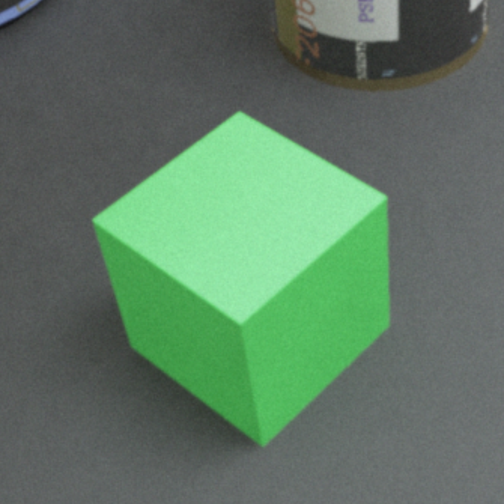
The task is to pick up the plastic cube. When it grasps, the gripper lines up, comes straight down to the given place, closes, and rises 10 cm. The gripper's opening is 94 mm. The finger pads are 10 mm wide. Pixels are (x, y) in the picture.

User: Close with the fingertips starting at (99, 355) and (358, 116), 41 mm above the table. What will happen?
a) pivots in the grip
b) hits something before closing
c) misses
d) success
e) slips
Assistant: d
